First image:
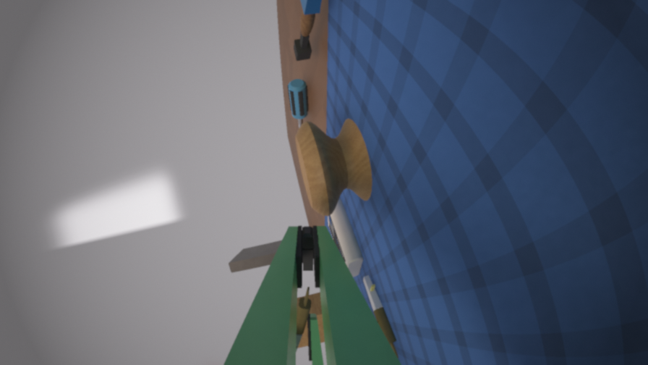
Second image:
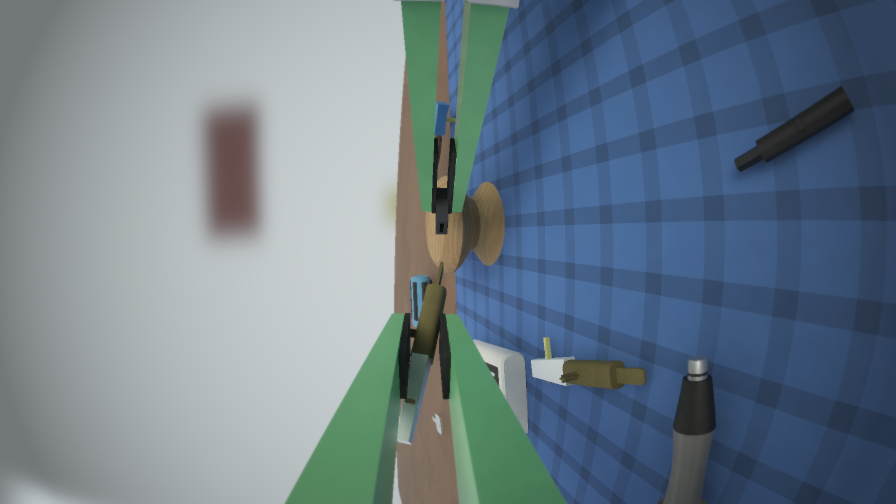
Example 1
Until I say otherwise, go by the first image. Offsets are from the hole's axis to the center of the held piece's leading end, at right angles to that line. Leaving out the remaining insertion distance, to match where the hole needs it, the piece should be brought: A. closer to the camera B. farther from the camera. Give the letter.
A
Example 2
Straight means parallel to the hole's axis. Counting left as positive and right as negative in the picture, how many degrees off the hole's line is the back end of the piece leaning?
10.9°
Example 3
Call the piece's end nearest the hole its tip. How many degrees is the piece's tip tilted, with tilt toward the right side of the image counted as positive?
10.9°
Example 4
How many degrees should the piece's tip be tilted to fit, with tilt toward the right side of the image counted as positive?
-10.9°
